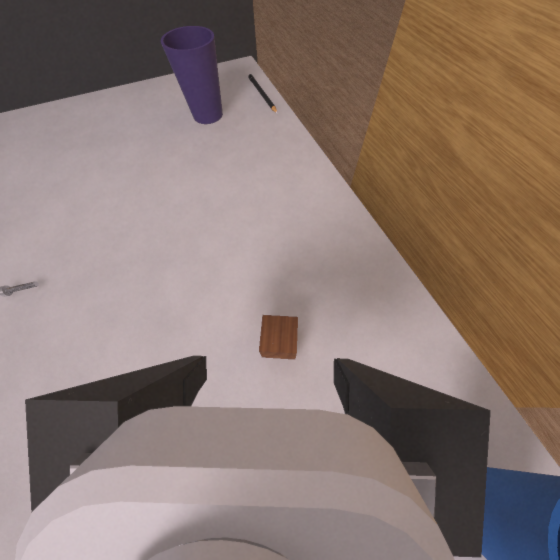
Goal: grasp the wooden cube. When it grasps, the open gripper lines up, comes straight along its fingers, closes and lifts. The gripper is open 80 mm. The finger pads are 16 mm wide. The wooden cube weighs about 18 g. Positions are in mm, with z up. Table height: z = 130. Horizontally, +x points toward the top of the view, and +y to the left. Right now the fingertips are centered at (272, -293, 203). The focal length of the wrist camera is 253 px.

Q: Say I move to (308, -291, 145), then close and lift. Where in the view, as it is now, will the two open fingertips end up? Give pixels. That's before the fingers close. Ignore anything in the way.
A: (227, 335) and (316, 337)

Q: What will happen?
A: It's held firmly, and lifts cleanly.

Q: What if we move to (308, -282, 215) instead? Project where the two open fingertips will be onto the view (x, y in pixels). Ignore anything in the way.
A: (191, 308) and (314, 309)

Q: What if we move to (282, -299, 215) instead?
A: (212, 349) and (344, 351)
